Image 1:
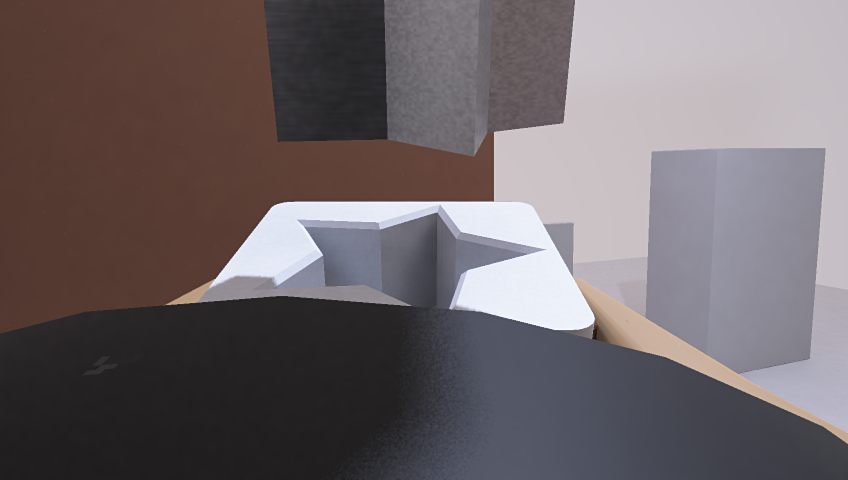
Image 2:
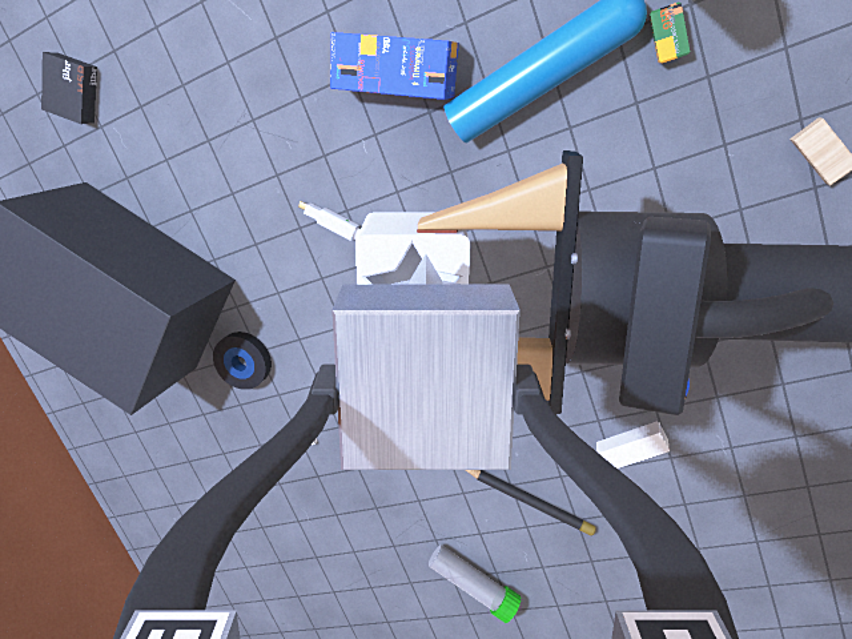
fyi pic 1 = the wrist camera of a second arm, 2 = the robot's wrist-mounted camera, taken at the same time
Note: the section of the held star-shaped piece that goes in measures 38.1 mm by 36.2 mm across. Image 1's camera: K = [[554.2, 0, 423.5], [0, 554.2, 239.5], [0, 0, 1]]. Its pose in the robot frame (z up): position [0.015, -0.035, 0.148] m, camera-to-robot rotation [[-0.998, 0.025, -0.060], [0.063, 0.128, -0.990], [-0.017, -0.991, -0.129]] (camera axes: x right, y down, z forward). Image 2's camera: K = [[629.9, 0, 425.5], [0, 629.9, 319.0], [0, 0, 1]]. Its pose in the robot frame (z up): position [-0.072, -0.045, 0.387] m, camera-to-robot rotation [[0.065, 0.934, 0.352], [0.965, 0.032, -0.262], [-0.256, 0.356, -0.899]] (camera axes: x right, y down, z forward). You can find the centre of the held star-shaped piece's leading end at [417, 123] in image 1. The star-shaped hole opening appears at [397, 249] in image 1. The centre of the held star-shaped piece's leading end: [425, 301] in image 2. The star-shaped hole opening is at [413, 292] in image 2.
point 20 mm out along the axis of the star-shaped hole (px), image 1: [395, 124]
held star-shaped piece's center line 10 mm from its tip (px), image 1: [416, 45]
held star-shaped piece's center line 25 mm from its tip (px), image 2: [425, 322]
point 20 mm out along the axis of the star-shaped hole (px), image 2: [412, 307]
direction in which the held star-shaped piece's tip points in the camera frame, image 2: [0.00, -0.35, 0.94]
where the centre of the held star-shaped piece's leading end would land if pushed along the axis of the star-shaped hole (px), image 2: [425, 285]
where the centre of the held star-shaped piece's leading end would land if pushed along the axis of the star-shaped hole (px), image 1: [417, 264]

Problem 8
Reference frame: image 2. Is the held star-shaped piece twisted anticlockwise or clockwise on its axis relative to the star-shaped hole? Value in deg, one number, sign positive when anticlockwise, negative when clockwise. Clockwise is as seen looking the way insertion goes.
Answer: 0

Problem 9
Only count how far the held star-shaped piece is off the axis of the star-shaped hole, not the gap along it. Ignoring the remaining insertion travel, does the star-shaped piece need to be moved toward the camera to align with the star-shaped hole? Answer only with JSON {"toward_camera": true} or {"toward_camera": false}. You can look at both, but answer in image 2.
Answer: {"toward_camera": false}

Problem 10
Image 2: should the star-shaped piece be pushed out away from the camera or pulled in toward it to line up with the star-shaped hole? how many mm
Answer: pushed out away from the camera, 3.5 mm

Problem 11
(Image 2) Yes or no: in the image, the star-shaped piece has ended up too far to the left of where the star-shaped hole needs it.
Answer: No

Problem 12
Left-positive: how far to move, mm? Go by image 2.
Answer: 5.6 mm
